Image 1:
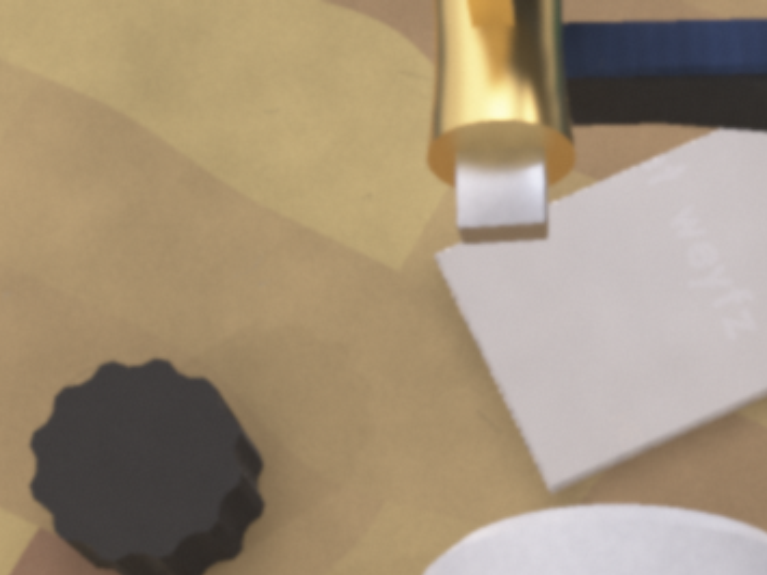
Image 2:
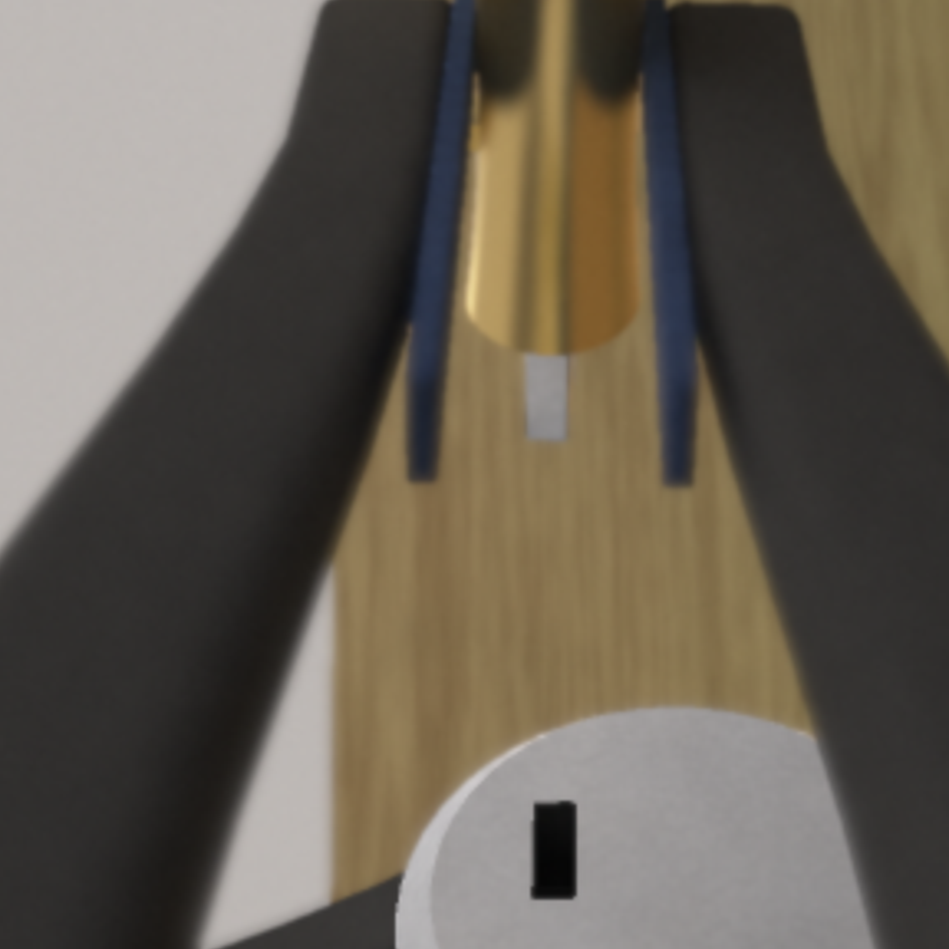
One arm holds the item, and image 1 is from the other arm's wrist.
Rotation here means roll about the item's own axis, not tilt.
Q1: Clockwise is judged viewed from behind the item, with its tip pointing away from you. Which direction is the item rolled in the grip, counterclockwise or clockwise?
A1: clockwise
